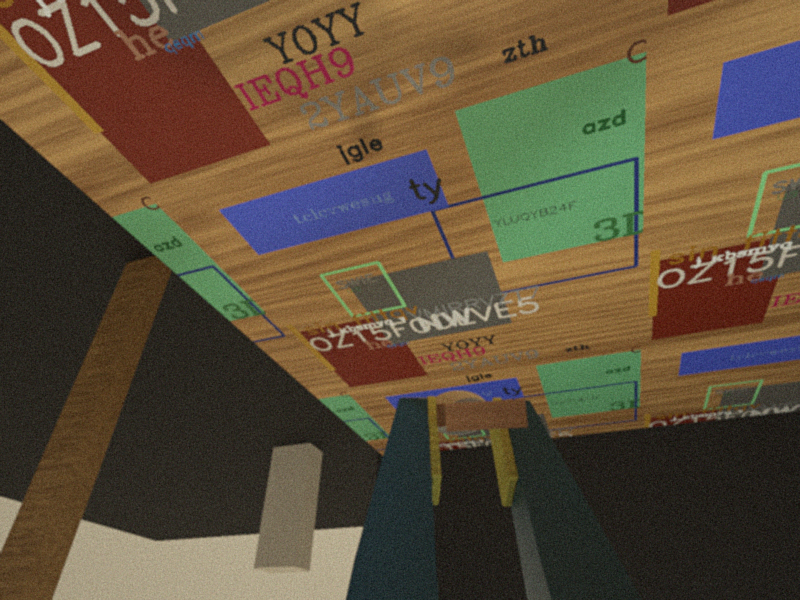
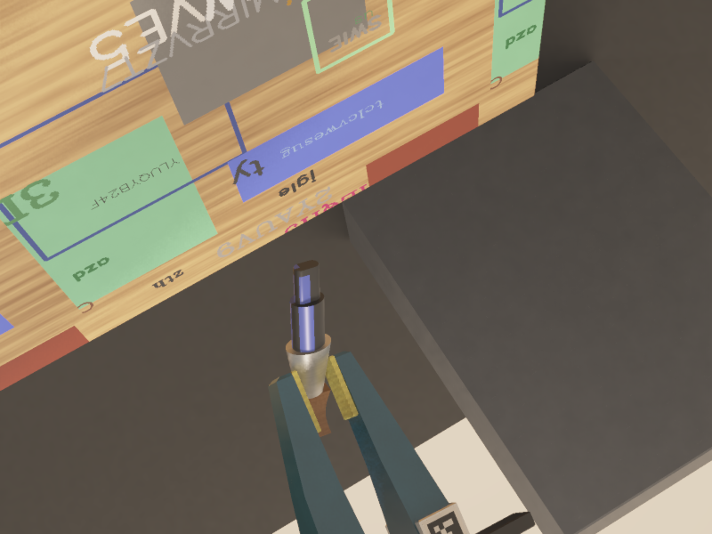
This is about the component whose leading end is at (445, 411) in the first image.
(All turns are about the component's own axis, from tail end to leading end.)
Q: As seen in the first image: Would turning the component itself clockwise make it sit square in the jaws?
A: Yes
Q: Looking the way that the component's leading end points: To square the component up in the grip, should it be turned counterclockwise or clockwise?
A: Clockwise
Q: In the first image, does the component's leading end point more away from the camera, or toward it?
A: Away
